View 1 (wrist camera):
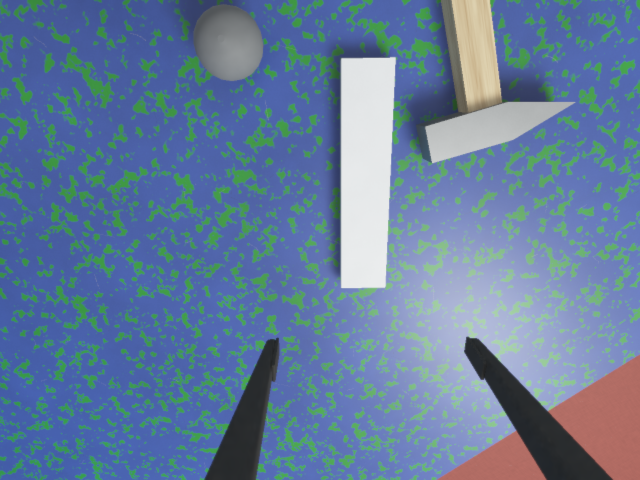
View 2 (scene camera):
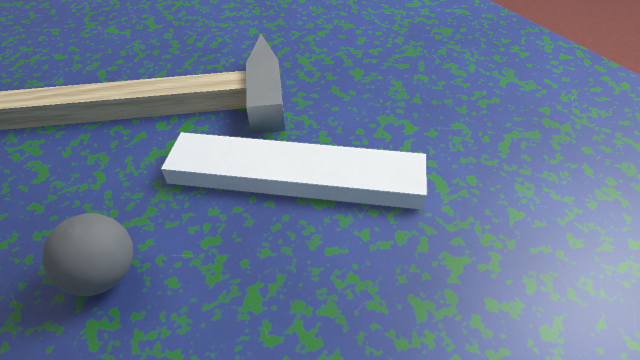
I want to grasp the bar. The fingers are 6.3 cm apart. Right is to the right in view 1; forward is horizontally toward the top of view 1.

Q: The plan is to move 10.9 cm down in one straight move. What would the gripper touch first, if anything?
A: Nothing

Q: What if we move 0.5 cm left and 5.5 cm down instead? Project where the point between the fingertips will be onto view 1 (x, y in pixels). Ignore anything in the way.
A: (344, 275)

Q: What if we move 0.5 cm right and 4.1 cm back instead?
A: (380, 436)

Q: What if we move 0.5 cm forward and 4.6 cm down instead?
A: (358, 275)

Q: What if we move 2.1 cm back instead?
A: (369, 394)
